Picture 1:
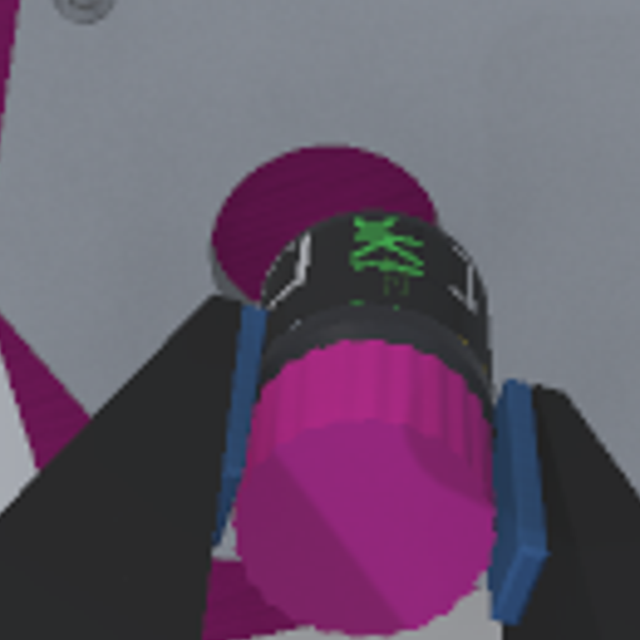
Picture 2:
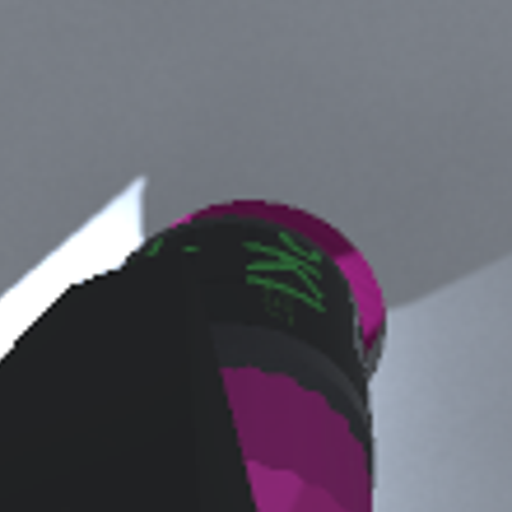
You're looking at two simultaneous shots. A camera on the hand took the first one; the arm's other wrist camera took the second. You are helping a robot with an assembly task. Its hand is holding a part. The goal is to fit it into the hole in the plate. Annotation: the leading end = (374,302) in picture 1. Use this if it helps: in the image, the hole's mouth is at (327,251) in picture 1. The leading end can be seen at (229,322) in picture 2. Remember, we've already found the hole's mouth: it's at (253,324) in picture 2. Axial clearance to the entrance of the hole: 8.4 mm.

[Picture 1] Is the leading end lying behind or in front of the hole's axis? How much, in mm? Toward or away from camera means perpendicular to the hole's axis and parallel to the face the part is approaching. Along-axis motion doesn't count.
behind, 1.8 mm
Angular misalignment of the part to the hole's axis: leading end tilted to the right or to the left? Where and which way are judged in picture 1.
right
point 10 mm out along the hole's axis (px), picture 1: (333,300)
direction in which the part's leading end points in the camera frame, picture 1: [-0.01, -0.39, 0.92]
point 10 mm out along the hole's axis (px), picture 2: (245,374)
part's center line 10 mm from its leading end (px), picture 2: (228,383)
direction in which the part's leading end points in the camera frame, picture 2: [0.02, -0.44, 0.90]
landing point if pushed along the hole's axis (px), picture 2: (236,282)
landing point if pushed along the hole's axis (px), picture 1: (367,261)
